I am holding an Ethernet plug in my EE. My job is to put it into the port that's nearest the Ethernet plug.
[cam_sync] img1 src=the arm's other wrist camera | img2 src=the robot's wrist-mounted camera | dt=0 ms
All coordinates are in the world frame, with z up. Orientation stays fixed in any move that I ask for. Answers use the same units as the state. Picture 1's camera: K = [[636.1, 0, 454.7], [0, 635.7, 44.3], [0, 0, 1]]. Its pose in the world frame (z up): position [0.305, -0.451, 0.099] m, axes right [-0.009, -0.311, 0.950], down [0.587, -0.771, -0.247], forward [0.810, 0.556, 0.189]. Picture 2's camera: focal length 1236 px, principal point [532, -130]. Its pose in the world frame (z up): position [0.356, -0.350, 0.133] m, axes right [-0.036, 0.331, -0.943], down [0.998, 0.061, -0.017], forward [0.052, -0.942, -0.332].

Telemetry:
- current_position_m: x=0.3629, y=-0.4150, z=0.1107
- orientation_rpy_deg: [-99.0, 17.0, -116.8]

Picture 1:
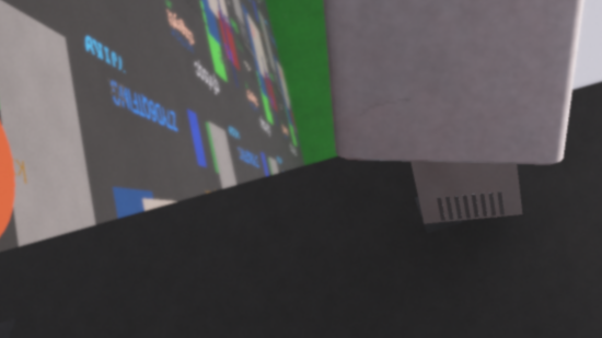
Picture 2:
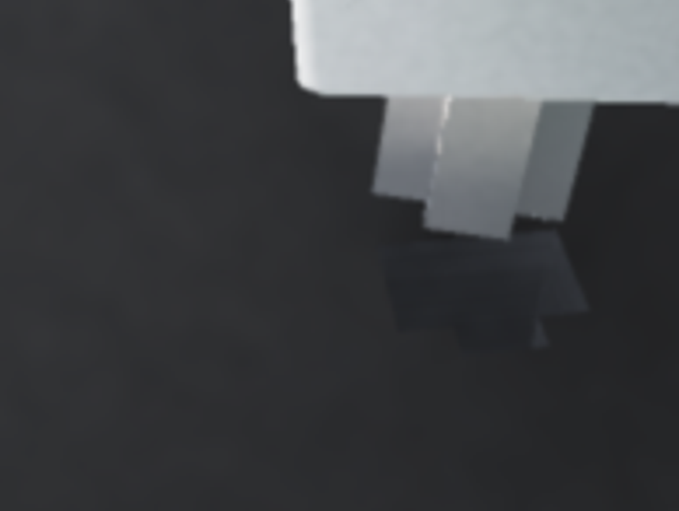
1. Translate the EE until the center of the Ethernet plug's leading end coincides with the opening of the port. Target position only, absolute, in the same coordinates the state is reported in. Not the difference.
x=0.3687, y=-0.4125, z=0.1105

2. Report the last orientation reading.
[-99.0, 17.0, -116.8]
